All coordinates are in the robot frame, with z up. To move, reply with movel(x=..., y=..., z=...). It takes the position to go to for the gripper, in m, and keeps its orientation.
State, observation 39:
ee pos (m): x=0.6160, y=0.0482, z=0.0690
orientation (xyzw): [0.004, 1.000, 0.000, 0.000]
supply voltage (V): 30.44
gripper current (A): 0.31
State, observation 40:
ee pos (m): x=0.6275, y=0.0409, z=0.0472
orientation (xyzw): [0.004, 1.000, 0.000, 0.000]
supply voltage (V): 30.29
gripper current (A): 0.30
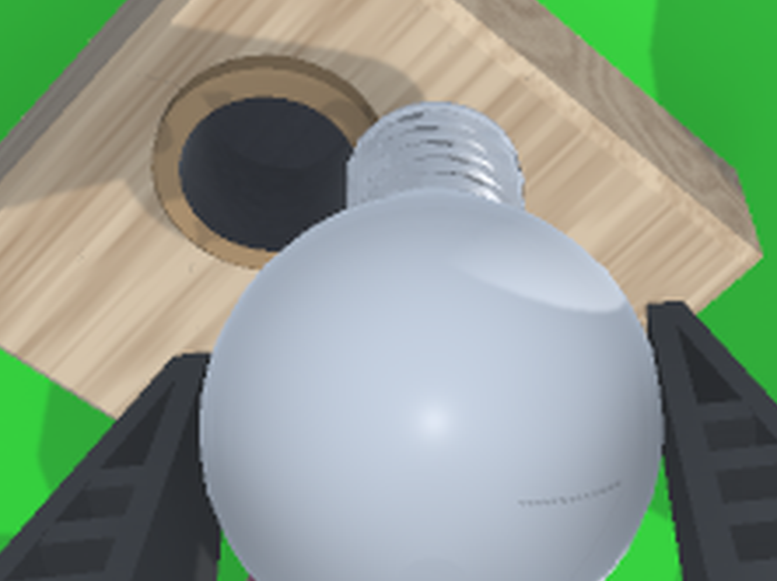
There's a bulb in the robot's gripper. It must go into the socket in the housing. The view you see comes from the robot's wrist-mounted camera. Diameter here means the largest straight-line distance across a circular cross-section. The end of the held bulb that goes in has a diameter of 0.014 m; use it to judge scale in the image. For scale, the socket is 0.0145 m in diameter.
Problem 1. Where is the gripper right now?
x=0.6275, y=0.0409, z=0.0472
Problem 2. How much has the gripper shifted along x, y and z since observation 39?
x=0.0115, y=-0.0073, z=-0.0218
